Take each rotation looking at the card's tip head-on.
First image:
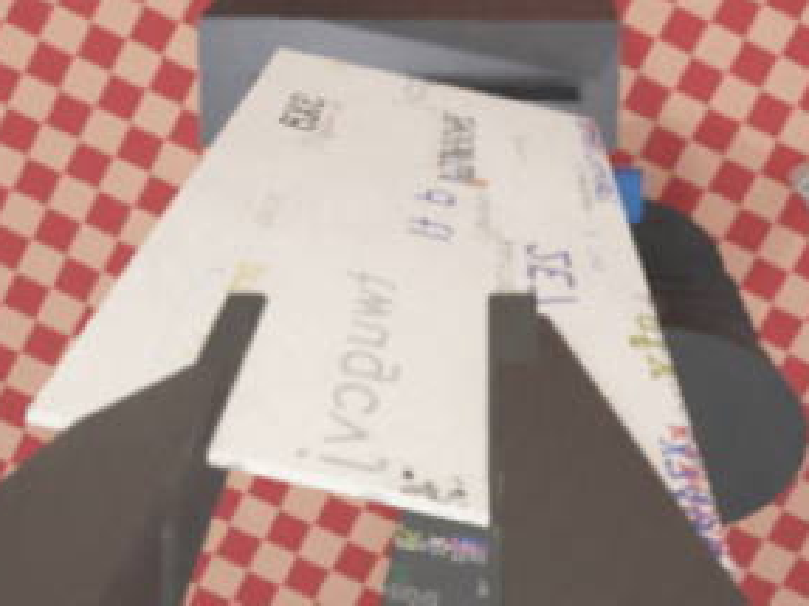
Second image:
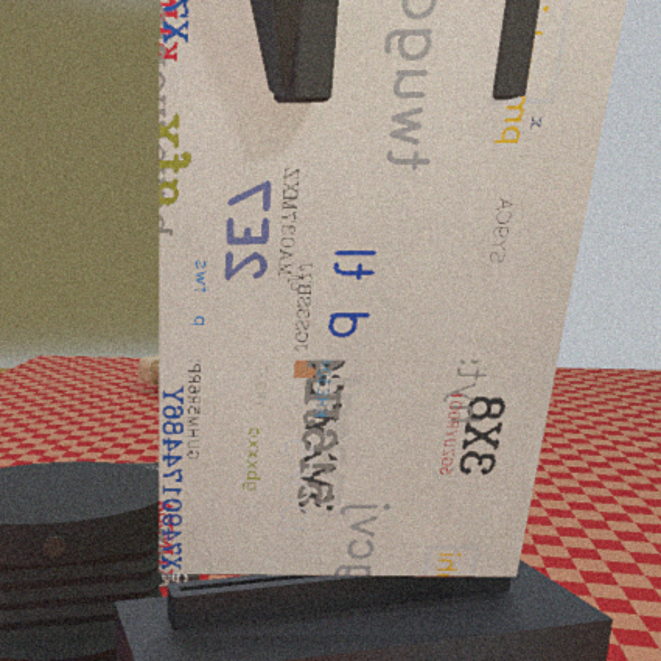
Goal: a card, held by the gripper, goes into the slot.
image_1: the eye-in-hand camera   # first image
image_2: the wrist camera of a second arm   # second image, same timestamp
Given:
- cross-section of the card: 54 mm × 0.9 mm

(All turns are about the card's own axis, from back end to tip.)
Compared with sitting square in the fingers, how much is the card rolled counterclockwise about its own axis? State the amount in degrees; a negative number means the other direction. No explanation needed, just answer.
13
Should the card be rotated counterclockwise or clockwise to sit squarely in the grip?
Clockwise
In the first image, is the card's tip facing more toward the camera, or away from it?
Away
